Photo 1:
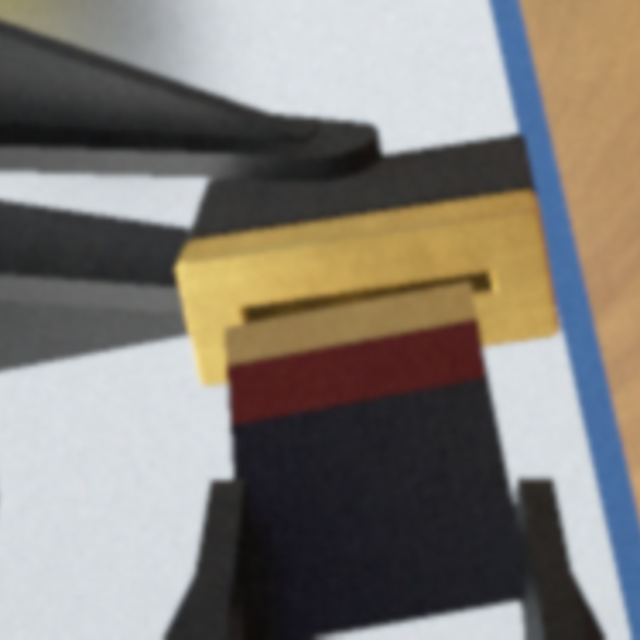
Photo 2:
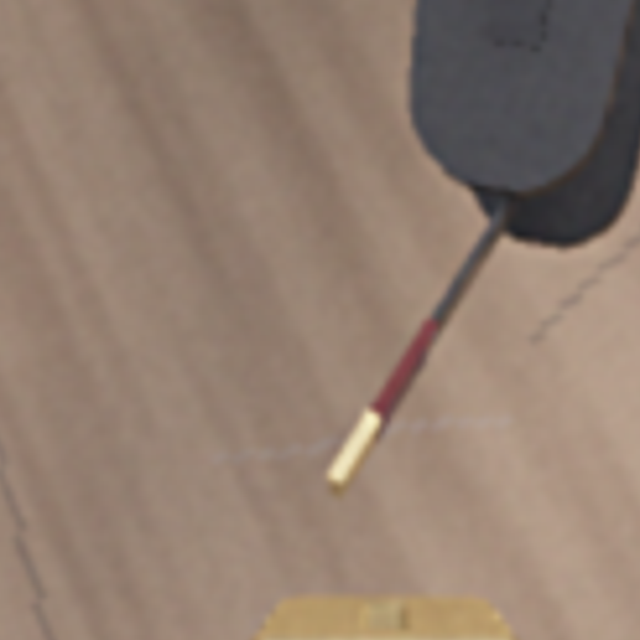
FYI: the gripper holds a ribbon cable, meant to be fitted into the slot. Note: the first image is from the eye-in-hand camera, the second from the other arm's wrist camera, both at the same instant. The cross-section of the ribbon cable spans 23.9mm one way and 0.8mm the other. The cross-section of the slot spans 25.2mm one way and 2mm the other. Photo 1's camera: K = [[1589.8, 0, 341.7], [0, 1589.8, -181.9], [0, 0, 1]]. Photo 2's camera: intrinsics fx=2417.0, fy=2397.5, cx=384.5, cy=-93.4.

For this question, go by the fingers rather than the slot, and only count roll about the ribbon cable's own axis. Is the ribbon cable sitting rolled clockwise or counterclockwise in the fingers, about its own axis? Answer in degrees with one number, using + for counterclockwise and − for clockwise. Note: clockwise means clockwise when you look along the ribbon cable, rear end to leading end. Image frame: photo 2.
8

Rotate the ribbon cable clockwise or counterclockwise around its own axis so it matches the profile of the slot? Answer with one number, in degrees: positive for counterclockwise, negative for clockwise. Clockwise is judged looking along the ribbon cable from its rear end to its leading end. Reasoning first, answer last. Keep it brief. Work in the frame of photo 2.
Across its leading end, its midline runs from (329,485) to (340,492)
Matched to the slot, that would run from (329,485) to (340,492)
So it's rolled about 0°
Final answer: 0

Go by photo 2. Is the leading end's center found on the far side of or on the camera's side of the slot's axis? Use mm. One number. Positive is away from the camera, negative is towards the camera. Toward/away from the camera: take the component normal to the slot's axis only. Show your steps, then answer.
Photo 2: leading end at (335,488), slot at (385,614)
Photo 1: leading end at (347,307), slot at (367,300)
Let g be the gap along the axis, d the offset away from photo 2's camera, and s the offset to the right in photo 2
s ≈ -2.9 mm
In photo 2 it looks 7.1 mm out along the axis: 1.0 g + 0.06 d = 7.1
In photo 1 it looks -1.9 mm across the axis (right is positive): 0.97 d + 0.24 s = -1.9
Solving: g = 7.2 mm, d = -1.2 mm
Final answer: -1.2

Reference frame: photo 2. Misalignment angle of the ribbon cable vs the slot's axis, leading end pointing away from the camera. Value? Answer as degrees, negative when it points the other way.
-3

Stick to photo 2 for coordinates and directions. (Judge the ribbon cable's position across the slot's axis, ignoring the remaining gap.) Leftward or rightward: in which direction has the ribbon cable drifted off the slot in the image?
Leftward

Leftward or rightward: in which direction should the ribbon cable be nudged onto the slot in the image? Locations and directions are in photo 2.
Rightward

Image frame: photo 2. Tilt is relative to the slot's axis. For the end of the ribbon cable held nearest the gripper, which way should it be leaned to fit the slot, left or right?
left

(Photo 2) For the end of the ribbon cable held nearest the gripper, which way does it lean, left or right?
right
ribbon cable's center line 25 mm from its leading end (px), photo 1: (380,566)
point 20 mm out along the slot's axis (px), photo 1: (361,401)
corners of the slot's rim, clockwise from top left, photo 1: (242,309), (490,272), (493,291), (246,328)
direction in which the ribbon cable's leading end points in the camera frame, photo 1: [-0.11, -0.63, 0.77]
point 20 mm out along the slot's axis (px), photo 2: (385,269)
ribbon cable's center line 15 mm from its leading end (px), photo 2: (470,271)
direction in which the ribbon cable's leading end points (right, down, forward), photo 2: [-0.53, 0.81, -0.24]
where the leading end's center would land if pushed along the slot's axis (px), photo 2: (334,615)
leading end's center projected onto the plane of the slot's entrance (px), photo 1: (350,275)

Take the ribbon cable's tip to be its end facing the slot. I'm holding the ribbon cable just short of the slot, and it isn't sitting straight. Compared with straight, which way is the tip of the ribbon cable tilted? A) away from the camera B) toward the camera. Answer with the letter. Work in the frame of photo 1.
B
